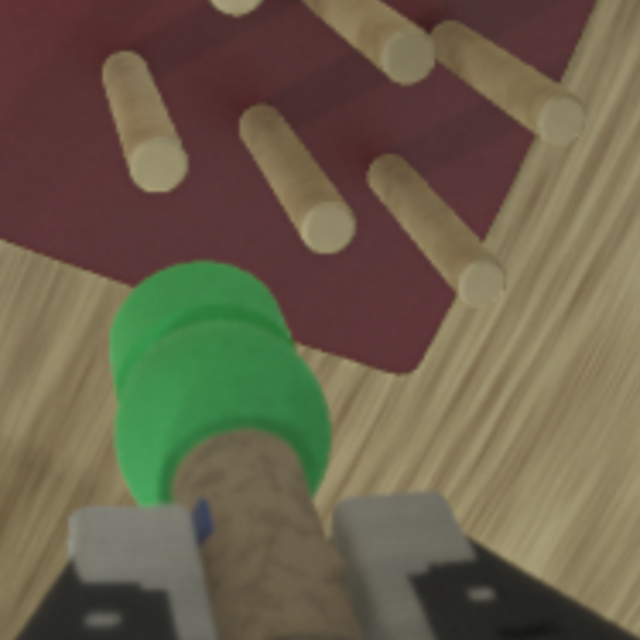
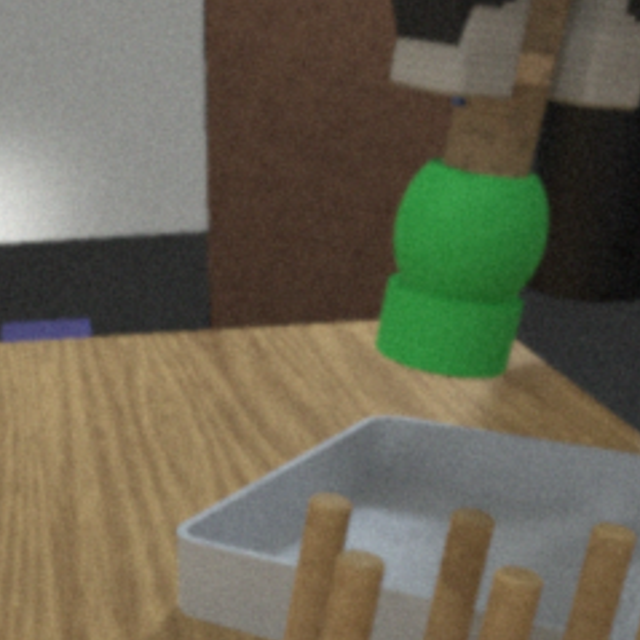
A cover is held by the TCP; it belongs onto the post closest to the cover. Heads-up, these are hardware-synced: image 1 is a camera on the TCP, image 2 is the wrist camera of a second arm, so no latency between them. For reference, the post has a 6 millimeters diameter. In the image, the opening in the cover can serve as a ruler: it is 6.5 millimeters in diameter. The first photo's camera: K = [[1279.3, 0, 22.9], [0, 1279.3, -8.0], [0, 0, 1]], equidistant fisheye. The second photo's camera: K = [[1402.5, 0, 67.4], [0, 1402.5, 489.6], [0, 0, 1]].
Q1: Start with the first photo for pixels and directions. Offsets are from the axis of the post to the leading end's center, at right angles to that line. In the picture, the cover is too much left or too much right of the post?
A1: Too much left

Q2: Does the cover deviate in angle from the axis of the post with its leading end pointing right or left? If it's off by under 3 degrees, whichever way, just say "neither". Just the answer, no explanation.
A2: neither

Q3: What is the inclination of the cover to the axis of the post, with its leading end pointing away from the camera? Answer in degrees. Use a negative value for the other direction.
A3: -2

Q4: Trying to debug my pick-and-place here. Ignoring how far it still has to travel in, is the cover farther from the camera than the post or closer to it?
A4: Farther

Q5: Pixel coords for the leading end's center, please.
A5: [196, 339]

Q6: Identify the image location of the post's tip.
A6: [159, 166]

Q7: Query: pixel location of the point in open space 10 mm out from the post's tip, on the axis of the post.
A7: [171, 199]

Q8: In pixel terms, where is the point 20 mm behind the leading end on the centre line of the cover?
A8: [233, 470]

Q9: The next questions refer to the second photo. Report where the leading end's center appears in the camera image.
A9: [439, 358]

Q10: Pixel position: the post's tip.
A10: [362, 557]

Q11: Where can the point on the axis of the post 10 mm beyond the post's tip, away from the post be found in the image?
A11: [377, 482]

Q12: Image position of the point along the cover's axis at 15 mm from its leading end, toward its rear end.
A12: [470, 229]

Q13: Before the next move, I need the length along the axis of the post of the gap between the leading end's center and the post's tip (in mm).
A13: 28

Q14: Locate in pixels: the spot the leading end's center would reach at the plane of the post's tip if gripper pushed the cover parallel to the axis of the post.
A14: [392, 578]

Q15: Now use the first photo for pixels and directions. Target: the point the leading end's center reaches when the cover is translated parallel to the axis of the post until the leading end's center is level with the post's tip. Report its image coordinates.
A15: [158, 223]

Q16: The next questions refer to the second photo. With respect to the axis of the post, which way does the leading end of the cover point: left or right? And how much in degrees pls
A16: 1 degree left
